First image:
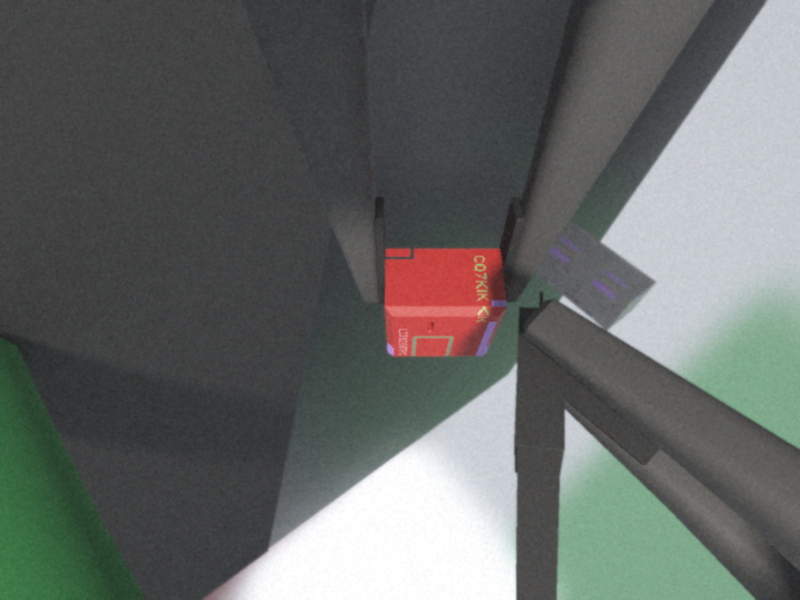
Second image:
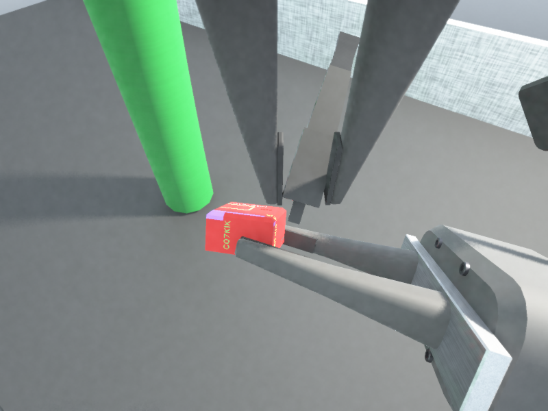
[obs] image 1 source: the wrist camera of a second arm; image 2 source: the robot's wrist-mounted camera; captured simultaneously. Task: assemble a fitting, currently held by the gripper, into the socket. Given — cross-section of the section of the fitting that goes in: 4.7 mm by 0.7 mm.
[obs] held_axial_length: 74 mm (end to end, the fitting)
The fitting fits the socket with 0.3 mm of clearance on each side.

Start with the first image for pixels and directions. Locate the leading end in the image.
[541, 298]
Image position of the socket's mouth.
[430, 327]
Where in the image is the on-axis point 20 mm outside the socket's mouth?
[432, 409]
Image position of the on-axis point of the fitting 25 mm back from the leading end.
[539, 406]
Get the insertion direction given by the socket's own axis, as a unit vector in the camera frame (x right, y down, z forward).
[0.00, -0.89, 0.46]
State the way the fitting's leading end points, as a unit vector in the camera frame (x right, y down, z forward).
[0.19, -0.78, 0.60]
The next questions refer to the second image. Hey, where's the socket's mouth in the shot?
[265, 209]
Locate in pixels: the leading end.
[293, 222]
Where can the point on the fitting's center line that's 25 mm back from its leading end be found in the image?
[312, 160]
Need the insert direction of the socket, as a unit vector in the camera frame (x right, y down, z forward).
[-0.07, 0.98, 0.18]
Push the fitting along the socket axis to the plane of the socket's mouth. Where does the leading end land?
[293, 224]
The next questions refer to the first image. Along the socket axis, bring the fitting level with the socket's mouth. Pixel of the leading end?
[540, 295]
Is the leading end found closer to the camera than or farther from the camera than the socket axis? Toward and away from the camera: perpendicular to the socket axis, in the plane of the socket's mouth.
closer
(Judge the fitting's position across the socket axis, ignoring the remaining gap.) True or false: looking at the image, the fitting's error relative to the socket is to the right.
True
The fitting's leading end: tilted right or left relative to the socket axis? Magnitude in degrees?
9 degrees right
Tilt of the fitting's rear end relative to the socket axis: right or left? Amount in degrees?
9 degrees left
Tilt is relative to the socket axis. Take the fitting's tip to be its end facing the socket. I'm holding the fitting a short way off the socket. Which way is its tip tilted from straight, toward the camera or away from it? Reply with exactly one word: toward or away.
away
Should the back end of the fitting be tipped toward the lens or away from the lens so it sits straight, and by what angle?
Away from the lens, 12°
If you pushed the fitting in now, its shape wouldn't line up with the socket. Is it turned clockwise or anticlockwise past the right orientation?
It's turned anticlockwise past it.
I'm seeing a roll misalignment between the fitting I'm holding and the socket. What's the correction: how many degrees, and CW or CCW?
12° CW
